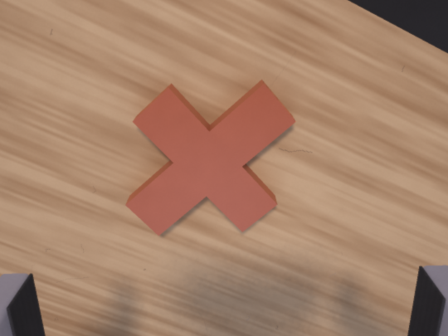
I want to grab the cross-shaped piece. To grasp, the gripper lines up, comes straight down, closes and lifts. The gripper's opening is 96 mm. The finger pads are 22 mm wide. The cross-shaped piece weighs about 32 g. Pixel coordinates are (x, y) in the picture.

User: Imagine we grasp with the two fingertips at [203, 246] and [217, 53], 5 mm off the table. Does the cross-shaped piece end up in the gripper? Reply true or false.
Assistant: true
